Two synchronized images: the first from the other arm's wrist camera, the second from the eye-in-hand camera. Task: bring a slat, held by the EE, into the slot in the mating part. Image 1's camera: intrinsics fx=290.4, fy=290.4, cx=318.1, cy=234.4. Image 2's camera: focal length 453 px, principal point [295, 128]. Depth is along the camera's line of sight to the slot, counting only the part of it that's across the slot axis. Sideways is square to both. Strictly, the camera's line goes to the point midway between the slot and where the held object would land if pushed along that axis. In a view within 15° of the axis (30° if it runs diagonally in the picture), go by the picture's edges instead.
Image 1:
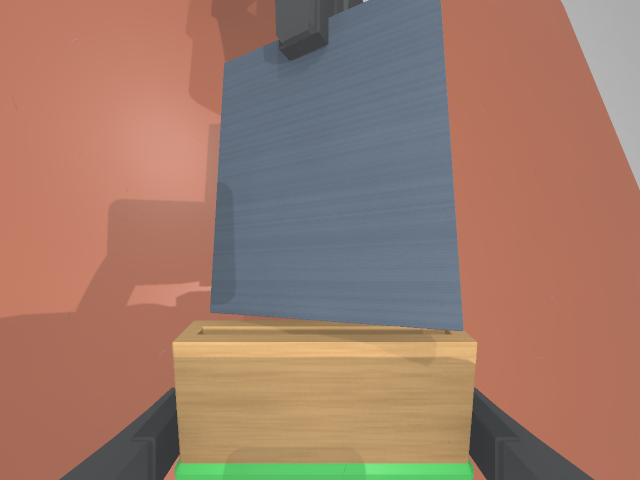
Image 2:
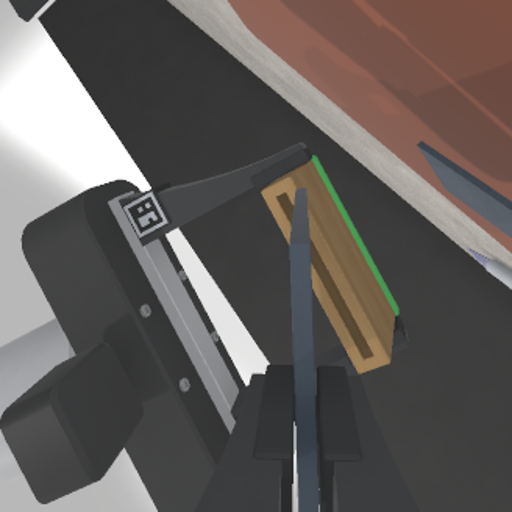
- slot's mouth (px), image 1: [324, 330]
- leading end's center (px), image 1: [313, 319]
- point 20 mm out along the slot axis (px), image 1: [324, 258]
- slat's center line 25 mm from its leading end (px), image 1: [314, 221]
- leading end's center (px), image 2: [304, 281]
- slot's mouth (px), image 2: [324, 276]
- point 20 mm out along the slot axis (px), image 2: [312, 302]
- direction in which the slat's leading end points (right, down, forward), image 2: [0.01, 0.01, 1.00]
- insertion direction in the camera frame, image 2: [0.26, -0.12, 0.96]
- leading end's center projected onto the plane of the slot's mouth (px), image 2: [307, 275]
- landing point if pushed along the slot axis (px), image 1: [313, 340]
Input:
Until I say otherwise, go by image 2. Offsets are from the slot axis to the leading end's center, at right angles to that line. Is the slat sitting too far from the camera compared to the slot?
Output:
Yes
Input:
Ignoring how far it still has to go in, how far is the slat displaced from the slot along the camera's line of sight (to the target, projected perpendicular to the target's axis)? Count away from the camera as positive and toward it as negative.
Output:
+3 mm
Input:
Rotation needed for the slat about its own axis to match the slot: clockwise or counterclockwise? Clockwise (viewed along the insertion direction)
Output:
counterclockwise
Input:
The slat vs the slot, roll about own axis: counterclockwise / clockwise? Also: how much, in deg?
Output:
clockwise, 26.6°
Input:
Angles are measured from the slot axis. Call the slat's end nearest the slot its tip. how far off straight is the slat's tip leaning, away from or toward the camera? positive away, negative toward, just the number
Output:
+13.2°
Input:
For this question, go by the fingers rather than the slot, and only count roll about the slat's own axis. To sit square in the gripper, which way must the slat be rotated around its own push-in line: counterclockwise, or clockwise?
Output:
It must be rotated clockwise, by 2.8 degrees.
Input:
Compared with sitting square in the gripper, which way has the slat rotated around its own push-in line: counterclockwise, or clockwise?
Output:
It has rotated counterclockwise, by 2.8 degrees.
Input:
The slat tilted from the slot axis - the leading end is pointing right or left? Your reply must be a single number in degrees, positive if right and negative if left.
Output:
-9.5
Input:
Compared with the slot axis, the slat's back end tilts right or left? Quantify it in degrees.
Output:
right, 9.5°
